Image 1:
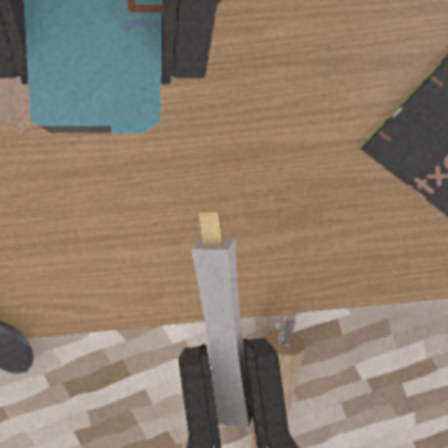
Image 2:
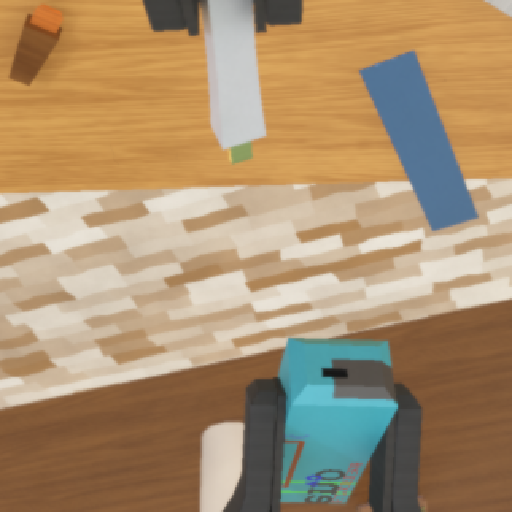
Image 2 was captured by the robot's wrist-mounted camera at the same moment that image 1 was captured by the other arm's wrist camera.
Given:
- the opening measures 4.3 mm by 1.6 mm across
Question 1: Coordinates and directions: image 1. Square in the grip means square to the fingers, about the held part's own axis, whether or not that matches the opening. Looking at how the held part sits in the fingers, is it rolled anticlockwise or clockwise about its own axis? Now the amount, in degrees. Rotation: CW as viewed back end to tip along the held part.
20° anticlockwise

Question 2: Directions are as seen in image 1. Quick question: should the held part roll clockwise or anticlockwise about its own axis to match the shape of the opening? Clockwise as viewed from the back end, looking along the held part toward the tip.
clockwise

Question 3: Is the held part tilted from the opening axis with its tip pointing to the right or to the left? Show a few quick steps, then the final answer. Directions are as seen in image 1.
Tip at [209, 211]
30 mm back along its center line: [225, 343]
If it were straight, that would be at [203, 344]
The difference has a component of 21.8 px to the right
At about 4.83 px/mm, that's 21.8 / 4.83 = 4.5 mm
Its back end leans asin(4.5 / 30) = 9° that way, so its tip points to the left
So: left

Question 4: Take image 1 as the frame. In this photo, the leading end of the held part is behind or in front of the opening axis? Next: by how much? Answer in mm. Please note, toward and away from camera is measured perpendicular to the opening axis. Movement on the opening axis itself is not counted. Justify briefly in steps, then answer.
Image 1: tip at [209, 211], opening at [109, 129]
Image 2: tip at [241, 159], opening at [334, 372]
Let g be the gap along the axis, d the offset away from image 1's camera, and s the offset to the right in image 1
s ≈ 16.8 mm
In image 1 it looks 16.0 mm out along the axis: 0.96 g - 0.27 d + 0.02 s = 16.0
In image 2 it looks 26.2 mm out along the axis: 0.49 g + 0.78 d - 0.39 s = 26.2
Solving: g = 23.9 mm, d = 27.0 mm
So: 27.0 mm behind
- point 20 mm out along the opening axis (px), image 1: [111, 252]
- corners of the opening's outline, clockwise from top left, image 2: [321, 368], [346, 368], [347, 377], [322, 377]
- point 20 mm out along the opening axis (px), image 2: [358, 311]
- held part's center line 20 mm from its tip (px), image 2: [232, 69]
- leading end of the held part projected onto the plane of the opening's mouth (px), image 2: [230, 242]
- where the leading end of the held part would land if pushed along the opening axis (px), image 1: [213, 89]

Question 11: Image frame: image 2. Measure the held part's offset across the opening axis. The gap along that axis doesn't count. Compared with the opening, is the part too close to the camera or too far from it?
Too far

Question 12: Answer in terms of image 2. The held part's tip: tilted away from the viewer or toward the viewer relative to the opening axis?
away
